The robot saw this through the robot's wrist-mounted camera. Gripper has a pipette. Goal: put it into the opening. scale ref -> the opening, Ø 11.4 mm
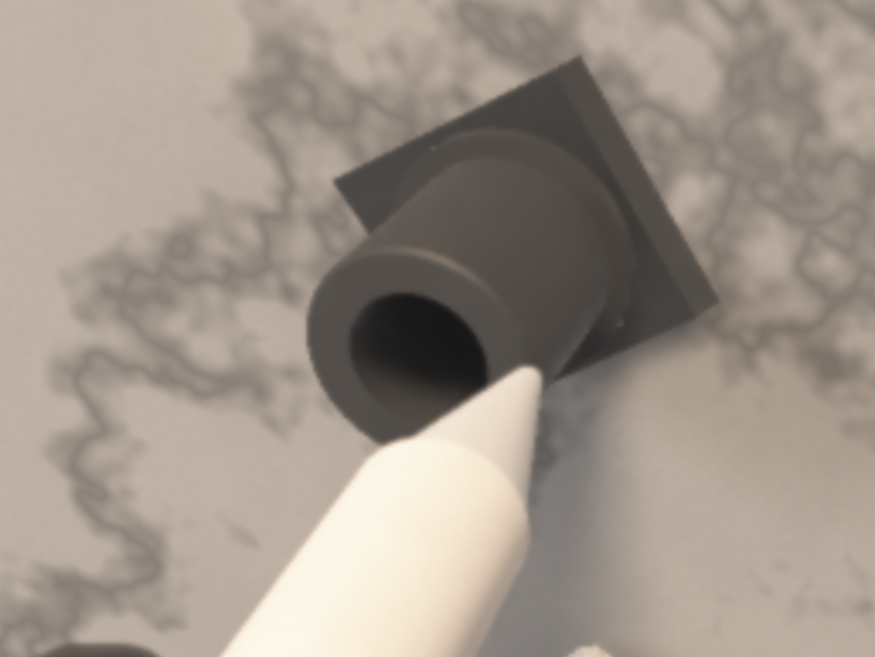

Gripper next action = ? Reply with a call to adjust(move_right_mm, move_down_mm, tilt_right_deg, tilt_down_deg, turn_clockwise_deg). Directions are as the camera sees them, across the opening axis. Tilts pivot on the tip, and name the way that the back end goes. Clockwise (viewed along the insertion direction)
adjust(-10.0, -0.5, -3, 0, 0)
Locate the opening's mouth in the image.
(419, 360)
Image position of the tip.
(528, 379)
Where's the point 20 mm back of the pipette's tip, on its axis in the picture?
(468, 475)
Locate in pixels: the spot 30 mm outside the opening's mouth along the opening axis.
(285, 508)
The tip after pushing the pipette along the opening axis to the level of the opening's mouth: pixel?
(539, 365)
